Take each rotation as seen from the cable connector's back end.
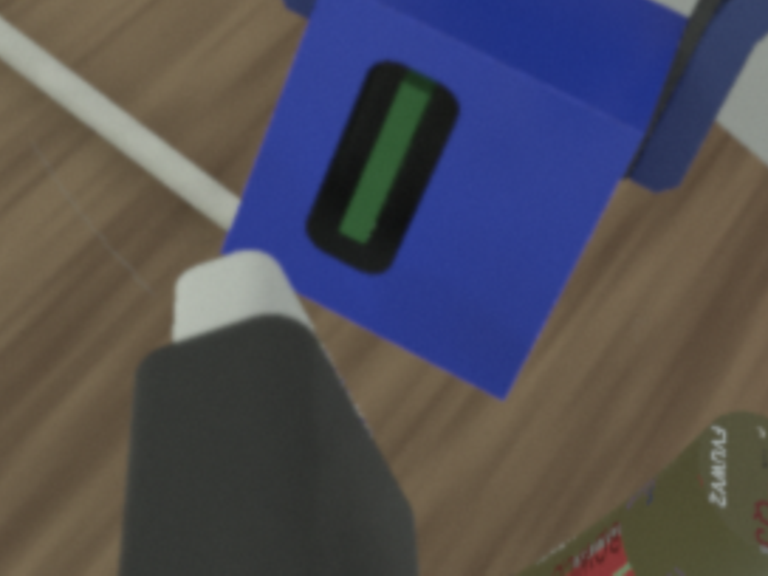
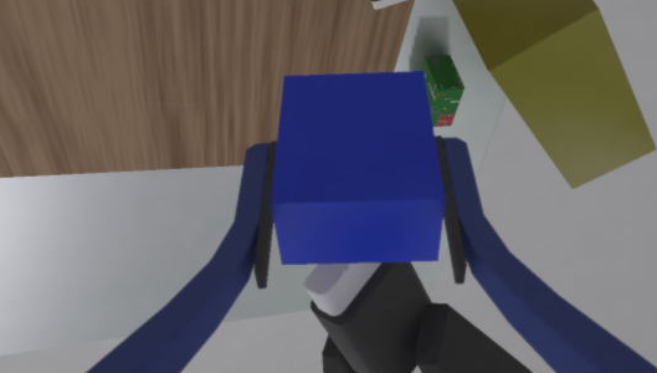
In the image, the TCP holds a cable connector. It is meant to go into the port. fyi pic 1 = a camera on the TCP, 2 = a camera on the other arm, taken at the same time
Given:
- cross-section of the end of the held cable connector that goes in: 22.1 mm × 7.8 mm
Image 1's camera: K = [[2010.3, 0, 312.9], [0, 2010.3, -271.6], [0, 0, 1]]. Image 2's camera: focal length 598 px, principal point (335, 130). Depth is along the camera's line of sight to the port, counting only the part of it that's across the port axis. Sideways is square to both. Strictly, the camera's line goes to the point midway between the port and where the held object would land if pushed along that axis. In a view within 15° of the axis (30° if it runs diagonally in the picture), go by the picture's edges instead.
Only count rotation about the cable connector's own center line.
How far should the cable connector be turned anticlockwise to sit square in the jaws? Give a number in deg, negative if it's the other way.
-23

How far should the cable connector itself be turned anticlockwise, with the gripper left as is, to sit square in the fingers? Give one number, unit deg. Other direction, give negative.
-23
